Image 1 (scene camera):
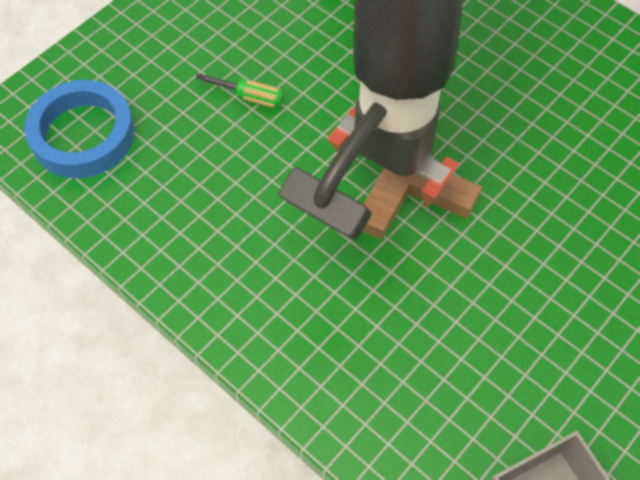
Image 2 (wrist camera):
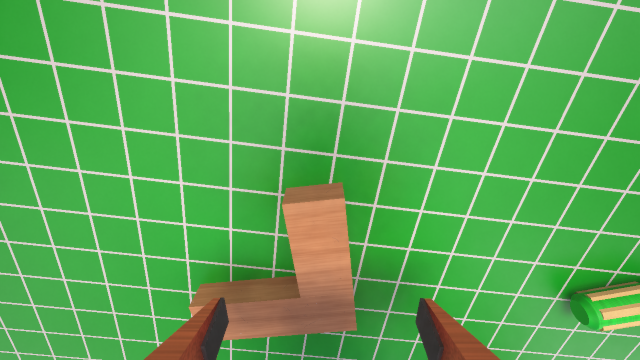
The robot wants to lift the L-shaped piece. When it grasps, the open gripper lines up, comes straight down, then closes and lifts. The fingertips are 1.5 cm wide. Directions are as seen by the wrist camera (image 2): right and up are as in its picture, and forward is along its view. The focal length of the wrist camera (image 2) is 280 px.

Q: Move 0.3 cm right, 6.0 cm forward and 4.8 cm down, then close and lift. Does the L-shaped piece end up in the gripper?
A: No.

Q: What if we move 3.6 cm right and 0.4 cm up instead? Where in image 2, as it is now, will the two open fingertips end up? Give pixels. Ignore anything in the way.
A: [311, 299] and [501, 300]
